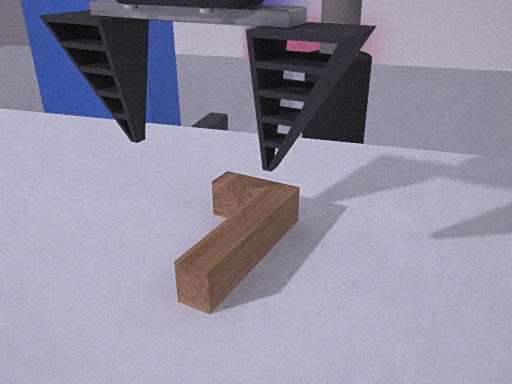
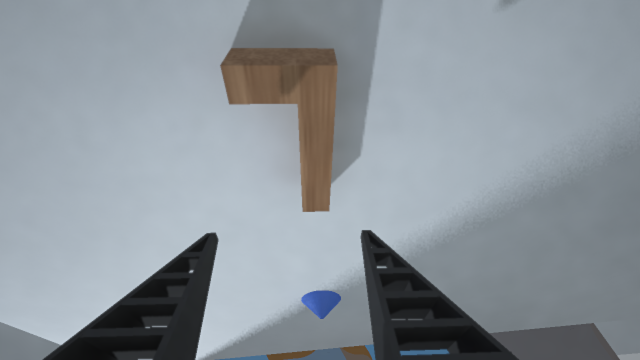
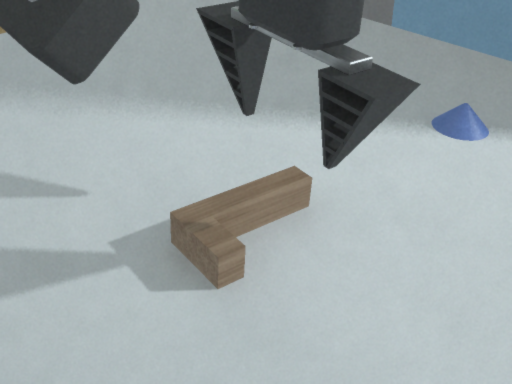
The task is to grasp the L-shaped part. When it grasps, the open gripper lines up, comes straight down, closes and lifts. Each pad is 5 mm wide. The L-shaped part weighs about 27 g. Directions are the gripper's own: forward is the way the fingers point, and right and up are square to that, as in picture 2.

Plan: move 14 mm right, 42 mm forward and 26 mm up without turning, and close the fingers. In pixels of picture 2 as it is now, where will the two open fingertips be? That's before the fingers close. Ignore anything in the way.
(252, 136) and (382, 136)

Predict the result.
It's held firmly, and lifts cleanly.
